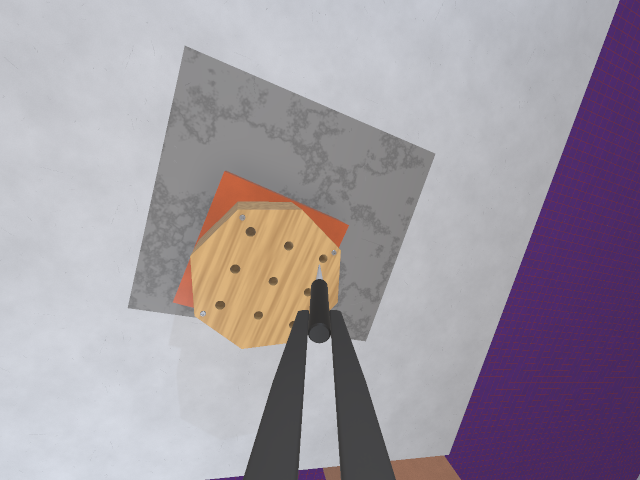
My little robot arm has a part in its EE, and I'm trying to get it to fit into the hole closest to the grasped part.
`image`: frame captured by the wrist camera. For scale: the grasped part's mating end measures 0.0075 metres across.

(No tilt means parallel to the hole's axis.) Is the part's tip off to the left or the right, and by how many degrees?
The right, 15.5°

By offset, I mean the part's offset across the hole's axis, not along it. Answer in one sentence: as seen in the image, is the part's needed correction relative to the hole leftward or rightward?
Its needed correction is rightward.

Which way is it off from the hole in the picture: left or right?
Left

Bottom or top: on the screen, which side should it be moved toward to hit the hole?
top
